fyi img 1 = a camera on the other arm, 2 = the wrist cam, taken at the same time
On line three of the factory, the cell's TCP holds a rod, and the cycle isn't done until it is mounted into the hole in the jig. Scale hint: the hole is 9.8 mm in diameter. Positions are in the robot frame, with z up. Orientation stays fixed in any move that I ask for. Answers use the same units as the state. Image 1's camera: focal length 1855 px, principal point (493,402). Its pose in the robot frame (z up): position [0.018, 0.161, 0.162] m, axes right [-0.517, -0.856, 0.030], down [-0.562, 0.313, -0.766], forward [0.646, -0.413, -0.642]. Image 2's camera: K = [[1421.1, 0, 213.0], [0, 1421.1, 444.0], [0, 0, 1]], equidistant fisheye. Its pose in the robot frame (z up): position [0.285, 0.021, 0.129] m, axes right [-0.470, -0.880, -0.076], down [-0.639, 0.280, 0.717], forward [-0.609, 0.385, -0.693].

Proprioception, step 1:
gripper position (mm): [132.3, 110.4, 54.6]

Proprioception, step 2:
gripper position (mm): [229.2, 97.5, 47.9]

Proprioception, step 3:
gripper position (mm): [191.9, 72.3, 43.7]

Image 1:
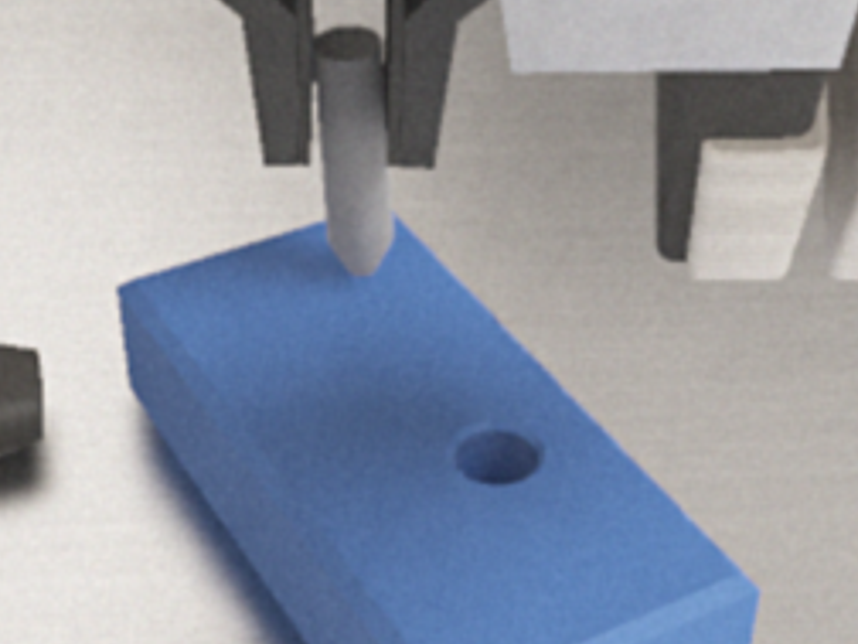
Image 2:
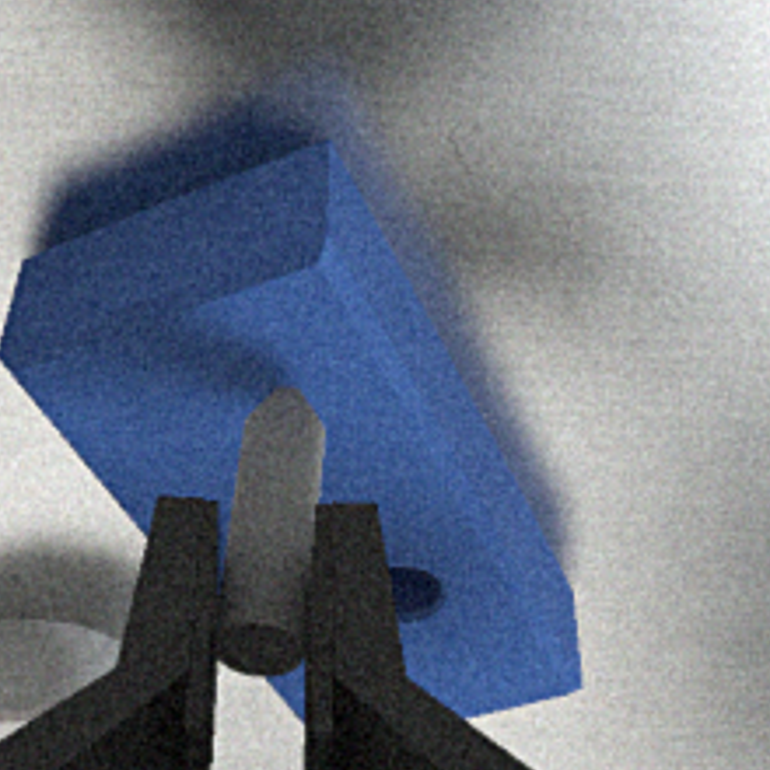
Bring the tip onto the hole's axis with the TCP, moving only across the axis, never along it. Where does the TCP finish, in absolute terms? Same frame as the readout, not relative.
[154.0, 74.9, 43.7]

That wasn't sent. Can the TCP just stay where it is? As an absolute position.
[191.9, 72.3, 43.7]
